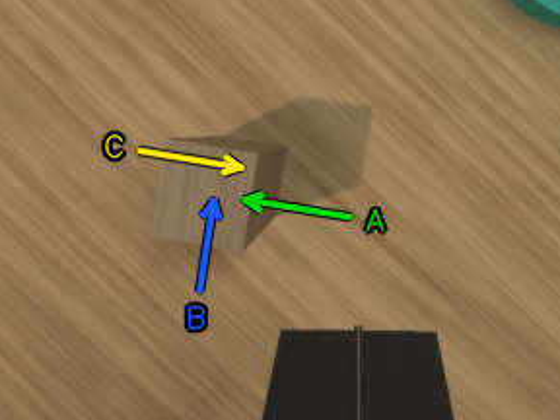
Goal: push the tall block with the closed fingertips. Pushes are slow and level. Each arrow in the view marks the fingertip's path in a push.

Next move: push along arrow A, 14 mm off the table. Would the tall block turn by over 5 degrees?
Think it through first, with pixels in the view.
The push goes from (349, 216) to (245, 199).
In the view, it goes mostly left.
The center of mass is at (230, 184). Projected to the push's height, it's at (243, 178).
The push's line passes below the center of mass.
Pushing left, below the center of mass, turns it clockwise.
Answer: Yes
